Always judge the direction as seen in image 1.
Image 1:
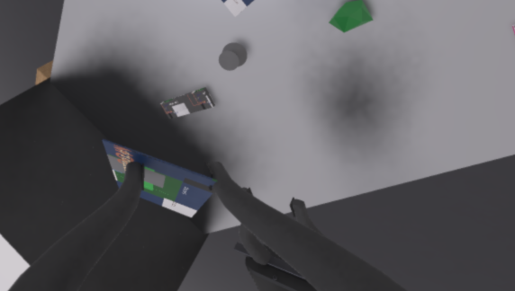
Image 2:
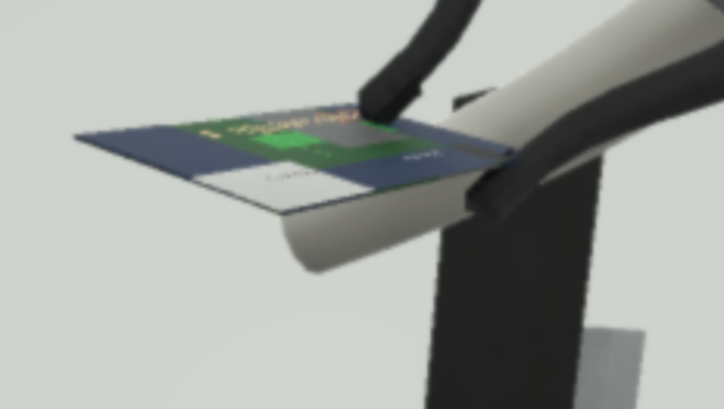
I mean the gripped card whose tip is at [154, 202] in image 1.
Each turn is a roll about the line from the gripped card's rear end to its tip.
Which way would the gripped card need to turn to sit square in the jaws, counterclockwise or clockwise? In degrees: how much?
counterclockwise, 21°
